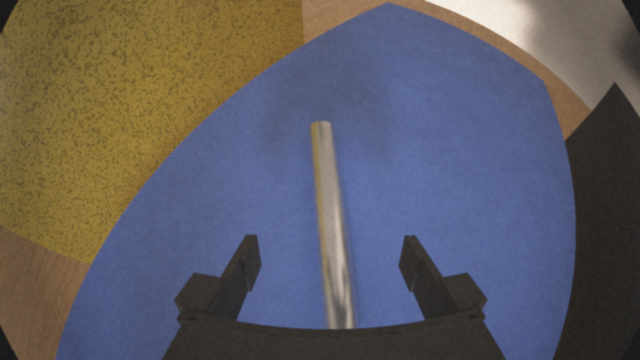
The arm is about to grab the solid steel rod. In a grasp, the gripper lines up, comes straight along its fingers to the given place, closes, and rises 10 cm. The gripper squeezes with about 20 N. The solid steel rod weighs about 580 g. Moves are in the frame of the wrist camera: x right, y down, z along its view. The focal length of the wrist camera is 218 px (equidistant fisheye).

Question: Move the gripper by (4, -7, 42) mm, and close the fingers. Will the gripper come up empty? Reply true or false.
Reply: false
